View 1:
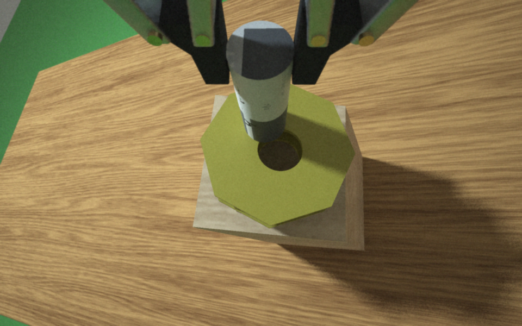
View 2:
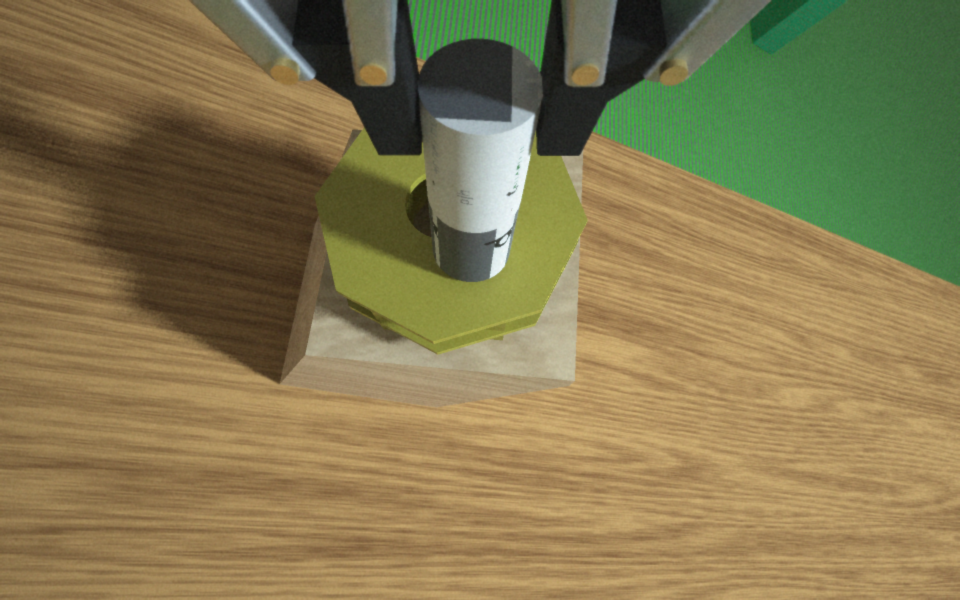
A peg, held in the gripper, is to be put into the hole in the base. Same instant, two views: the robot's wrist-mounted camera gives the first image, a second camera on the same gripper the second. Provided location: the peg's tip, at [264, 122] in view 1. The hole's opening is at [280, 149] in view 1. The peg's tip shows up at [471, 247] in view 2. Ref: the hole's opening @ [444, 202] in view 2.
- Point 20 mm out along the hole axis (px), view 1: [282, 135]

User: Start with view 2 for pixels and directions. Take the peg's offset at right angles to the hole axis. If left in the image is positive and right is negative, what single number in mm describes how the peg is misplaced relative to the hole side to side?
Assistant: -7.7 mm
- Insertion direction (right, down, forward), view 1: [0.00, 0.31, 0.95]
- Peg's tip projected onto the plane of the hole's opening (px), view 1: [264, 123]

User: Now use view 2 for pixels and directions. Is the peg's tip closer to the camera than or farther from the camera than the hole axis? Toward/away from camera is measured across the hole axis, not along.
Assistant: Closer

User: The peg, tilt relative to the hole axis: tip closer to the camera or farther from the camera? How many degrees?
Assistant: Closer, 4 degrees
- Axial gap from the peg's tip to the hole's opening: 1.2 mm
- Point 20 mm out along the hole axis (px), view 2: [440, 170]
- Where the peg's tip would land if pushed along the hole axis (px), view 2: [471, 248]

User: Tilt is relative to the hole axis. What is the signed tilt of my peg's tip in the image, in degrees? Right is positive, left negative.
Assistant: -3°

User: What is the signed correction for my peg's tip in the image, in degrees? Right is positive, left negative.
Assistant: 3°
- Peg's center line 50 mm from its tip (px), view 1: [261, 79]

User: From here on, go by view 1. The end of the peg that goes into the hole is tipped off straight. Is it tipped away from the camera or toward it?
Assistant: away

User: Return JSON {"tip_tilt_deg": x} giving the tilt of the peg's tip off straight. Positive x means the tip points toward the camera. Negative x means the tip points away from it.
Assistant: {"tip_tilt_deg": -4}
